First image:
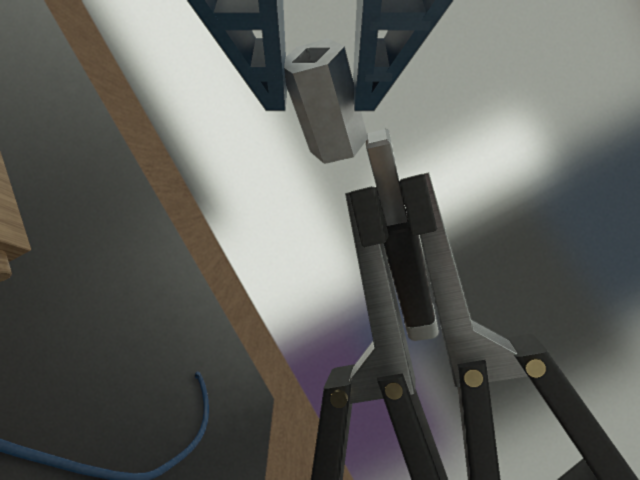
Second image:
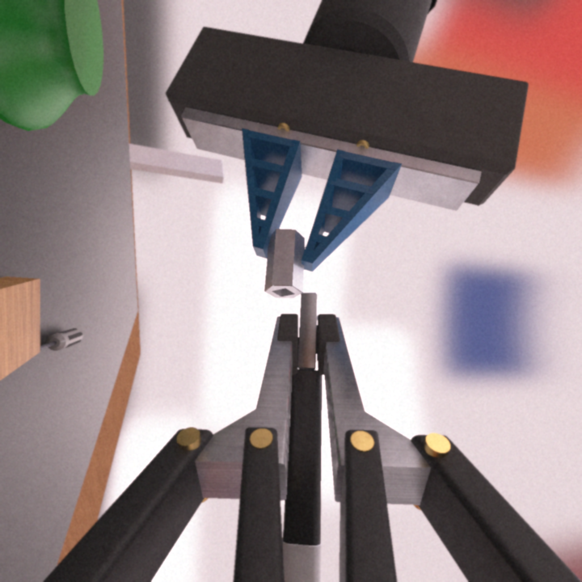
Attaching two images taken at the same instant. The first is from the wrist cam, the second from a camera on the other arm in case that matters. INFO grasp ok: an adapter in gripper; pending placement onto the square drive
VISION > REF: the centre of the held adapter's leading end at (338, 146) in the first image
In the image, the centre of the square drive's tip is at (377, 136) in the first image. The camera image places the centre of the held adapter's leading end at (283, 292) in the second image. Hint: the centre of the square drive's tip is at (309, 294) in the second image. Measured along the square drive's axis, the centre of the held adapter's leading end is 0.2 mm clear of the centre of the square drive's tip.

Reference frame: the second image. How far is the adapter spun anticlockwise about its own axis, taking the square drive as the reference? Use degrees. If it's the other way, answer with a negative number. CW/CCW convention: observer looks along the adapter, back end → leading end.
-30.2
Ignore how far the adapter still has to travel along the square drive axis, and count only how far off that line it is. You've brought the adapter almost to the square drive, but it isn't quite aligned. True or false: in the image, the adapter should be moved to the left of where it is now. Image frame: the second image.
False
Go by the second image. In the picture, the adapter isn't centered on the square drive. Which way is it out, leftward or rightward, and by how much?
Leftward, 9.9 mm
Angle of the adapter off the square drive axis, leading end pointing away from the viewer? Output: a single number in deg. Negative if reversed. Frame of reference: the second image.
0.0
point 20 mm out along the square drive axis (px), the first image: (359, 61)
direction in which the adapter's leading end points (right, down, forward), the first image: [0.28, 0.68, 0.68]
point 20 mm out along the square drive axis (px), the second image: (310, 249)
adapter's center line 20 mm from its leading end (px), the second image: (286, 247)
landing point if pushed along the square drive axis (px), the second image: (283, 293)
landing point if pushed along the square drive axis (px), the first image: (338, 146)
